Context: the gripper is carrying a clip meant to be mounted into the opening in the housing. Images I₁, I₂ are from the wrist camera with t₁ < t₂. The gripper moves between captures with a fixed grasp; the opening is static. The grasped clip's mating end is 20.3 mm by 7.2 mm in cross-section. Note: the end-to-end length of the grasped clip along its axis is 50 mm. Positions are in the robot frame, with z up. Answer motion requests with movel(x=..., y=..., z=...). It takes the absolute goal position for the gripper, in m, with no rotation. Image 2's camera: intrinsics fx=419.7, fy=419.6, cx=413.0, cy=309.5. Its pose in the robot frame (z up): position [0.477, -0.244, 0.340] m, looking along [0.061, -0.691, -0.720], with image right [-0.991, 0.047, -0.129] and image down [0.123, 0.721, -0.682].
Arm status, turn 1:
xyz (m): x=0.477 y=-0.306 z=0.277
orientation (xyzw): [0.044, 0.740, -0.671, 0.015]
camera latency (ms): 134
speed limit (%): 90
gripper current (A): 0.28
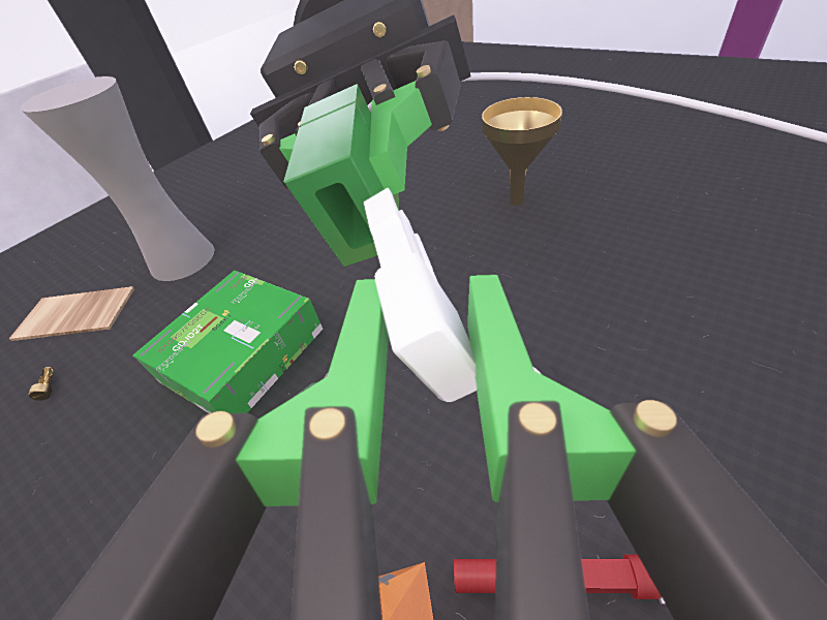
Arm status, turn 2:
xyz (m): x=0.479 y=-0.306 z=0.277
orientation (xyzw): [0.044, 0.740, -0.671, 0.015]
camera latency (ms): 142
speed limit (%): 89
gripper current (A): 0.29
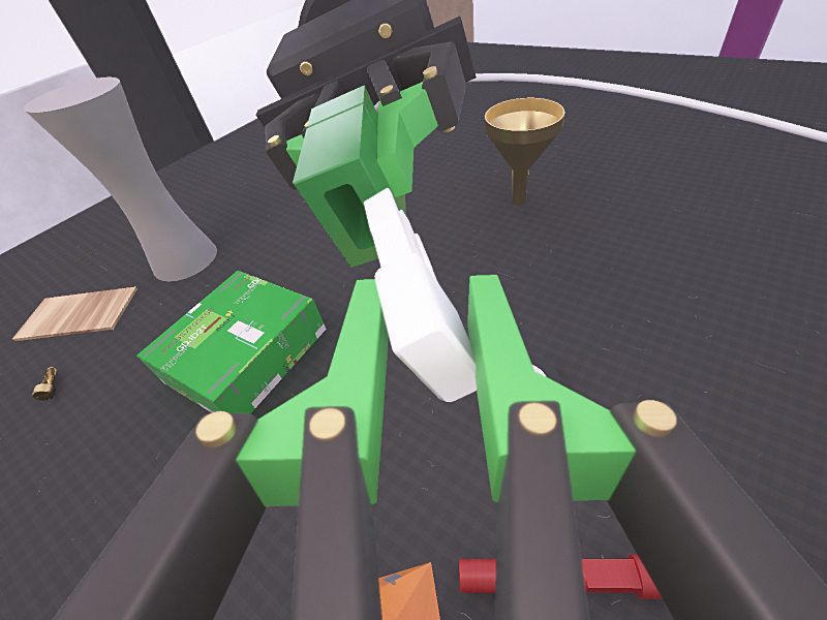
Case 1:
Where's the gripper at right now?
x=0.479 y=-0.306 z=0.277
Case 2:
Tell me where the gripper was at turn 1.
x=0.477 y=-0.306 z=0.277
